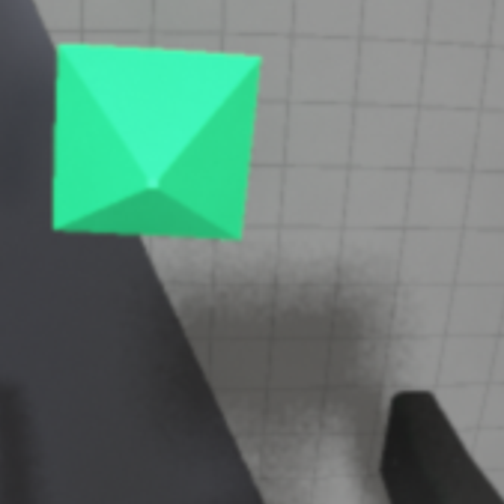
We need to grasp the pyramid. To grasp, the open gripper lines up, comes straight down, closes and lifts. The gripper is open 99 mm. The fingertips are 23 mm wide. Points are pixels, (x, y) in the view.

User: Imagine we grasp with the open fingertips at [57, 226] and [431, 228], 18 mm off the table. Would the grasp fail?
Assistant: Yes.
